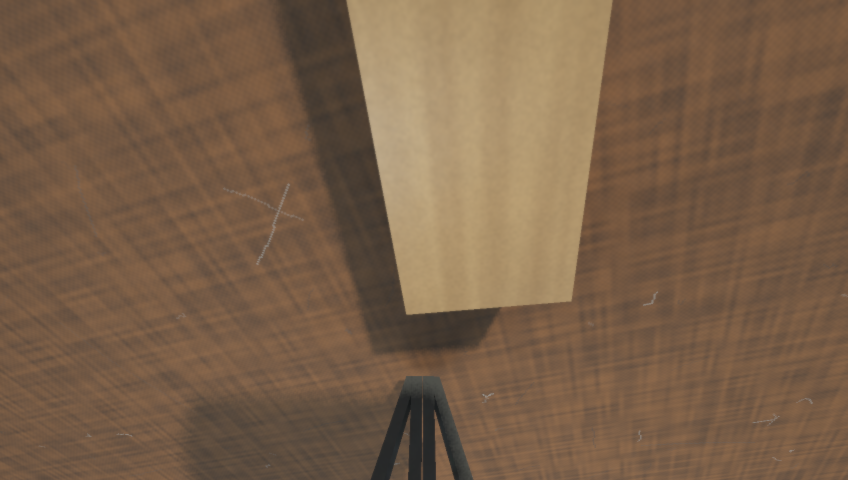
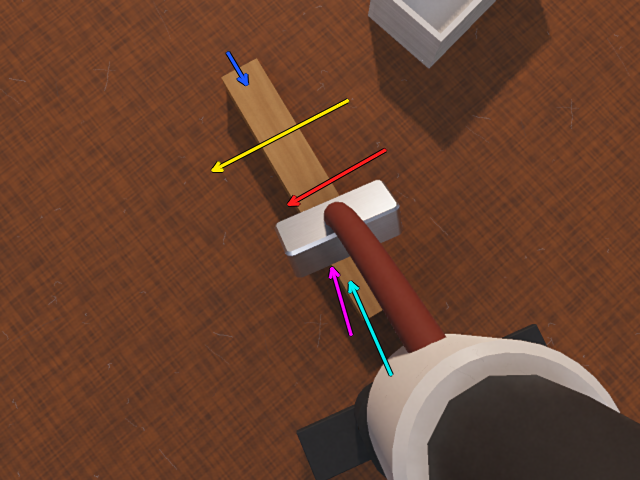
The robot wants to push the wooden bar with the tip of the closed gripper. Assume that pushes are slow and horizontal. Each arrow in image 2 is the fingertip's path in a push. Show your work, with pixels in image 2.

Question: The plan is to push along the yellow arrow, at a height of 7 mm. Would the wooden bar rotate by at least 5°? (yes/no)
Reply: Center of mass: (308, 188)
Path: (347, 100) to (213, 170)
Looking along the push, its line passes 44 mm right of the center of mass.
Pushing on the right turns it counterclockwise.
Answer: yes
